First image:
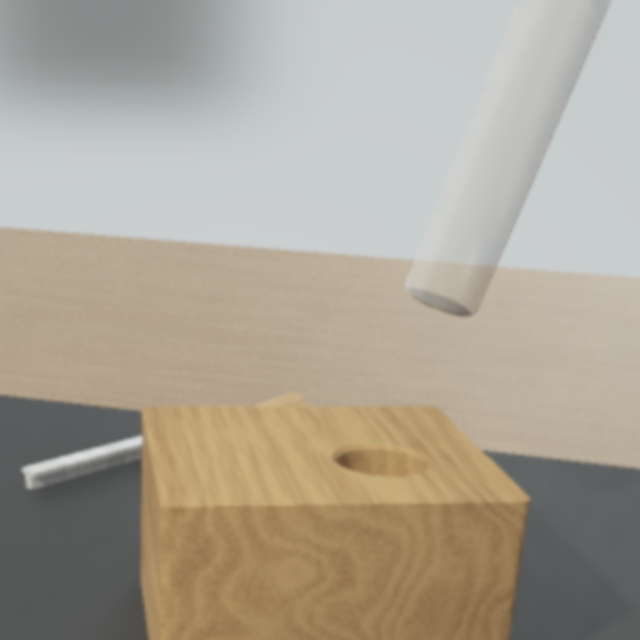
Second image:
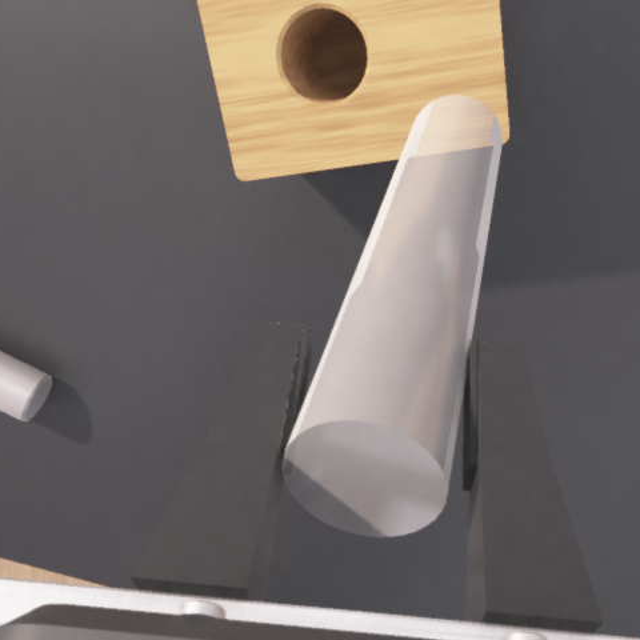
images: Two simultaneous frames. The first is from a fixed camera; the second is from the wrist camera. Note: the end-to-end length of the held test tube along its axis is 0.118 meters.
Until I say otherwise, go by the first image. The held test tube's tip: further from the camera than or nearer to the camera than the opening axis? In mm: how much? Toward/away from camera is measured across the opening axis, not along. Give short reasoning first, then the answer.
Tip at (439, 302), opening at (382, 459)
Gap along the axis ≈ 37.2 mm
Pushed straight in, it lands at (427, 419)
Its miss has a component of 43.2 px further from the camera
Scale that way ≈ 1.02 px/mm
Offset = 43.2 / 1.02 = 42.4 mm
=> Further, 42.4 mm

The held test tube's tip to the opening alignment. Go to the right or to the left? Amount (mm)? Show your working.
Tip at (439, 302), opening at (382, 459)
Gap along the axis ≈ 37.2 mm
Pushed straight in, it lands at (427, 419)
Its miss has a component of 41.0 px to the right
Scale that way ≈ 3.37 px/mm
Offset = 41.0 / 3.37 = 12.2 mm
=> Left, 12.2 mm

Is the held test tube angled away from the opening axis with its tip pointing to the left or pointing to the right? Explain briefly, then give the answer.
Tip at (439, 302)
50 mm back along its center line: (507, 139)
If it were straight, that would be at (457, 129)
The difference has a component of 49.9 px to the right
At about 3.56 px/mm, that's 49.9 / 3.56 = 14.0 mm
Its rear end leans asin(14.0 / 50) = 16° that way, so its tip points to the left
=> Left

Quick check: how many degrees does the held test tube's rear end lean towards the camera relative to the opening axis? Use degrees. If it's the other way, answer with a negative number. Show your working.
If it were straight, the held test tube would be seen about 79° from end-on
It's seen about 77° from end-on
Its rear end leans 79 - 77 = 2° nearer to the camera, so its tip points further from the camera
=> +2
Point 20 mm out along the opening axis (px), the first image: (388, 391)
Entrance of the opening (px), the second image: (323, 57)
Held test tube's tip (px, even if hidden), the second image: (456, 139)
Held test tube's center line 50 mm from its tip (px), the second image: (430, 236)
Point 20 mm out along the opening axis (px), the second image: (310, 58)
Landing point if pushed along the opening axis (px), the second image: (458, 124)
